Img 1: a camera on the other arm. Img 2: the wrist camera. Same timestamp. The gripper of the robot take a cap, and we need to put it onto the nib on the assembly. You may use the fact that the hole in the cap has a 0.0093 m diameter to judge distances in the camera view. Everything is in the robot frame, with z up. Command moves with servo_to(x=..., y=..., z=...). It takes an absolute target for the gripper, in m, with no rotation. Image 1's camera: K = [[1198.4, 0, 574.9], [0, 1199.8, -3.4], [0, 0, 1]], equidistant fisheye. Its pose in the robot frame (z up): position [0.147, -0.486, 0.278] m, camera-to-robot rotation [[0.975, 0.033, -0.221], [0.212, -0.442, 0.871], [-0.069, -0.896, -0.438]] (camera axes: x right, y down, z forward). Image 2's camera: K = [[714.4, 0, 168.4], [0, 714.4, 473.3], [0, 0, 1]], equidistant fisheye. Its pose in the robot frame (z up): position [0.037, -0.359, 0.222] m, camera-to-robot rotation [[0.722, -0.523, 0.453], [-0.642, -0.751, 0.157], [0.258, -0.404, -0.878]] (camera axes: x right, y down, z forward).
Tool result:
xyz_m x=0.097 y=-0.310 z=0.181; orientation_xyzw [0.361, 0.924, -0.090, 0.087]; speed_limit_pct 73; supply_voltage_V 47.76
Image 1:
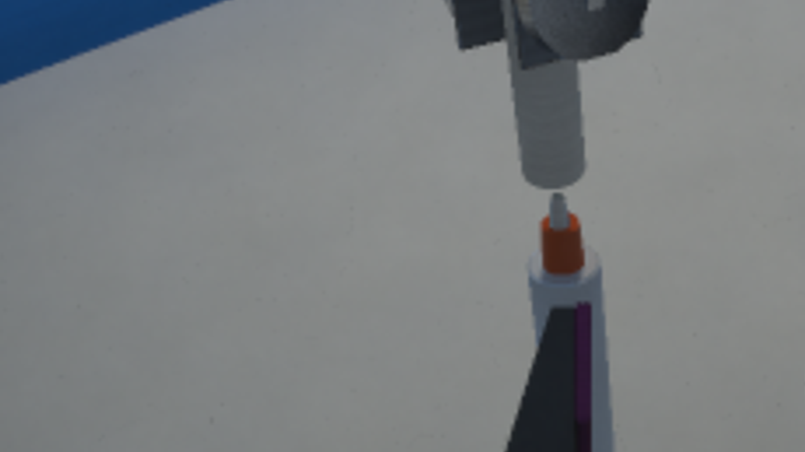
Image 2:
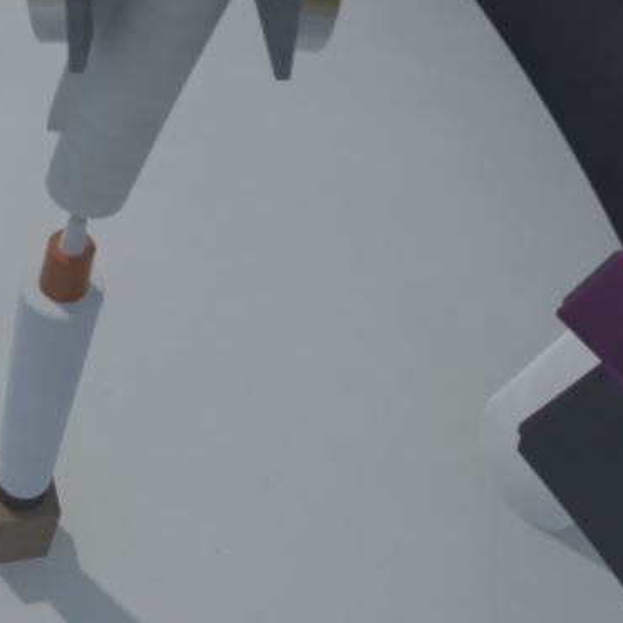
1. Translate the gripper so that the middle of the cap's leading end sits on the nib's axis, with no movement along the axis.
servo_to(x=0.097, y=-0.310, z=0.181)
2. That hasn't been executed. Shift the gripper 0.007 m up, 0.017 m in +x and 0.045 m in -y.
servo_to(x=0.114, y=-0.355, z=0.188)
